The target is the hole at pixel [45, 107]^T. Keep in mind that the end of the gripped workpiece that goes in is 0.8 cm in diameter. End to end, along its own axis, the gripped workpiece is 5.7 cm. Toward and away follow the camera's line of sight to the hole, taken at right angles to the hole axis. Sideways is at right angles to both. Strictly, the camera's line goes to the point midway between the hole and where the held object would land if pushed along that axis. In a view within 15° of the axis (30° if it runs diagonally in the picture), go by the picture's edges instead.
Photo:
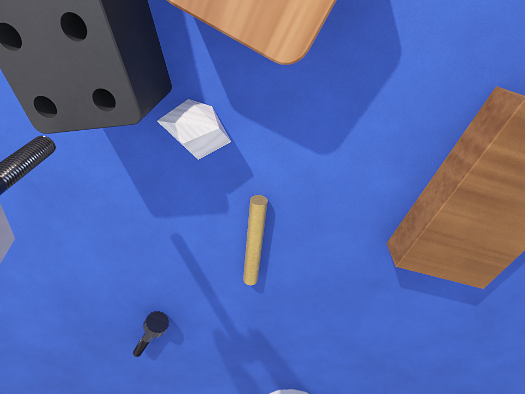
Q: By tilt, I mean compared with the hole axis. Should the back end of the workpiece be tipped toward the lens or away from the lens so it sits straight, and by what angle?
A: Away from the lens, 4°

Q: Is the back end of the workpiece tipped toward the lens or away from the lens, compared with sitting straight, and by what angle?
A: Toward the lens, 4°

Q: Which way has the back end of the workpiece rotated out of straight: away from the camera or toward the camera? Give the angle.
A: Toward the camera, 4°

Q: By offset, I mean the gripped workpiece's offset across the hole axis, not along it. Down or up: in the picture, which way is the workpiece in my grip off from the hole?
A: down

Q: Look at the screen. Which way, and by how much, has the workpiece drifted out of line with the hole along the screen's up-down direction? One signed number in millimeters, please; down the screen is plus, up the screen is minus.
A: +11.0 mm

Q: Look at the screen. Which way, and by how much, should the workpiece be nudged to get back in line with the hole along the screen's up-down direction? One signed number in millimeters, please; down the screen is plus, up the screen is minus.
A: -11.0 mm

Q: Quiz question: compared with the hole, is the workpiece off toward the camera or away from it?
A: Away from it

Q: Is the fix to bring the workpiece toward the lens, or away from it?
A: Toward the lens, 6.1 mm.

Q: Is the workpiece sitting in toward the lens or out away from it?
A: out
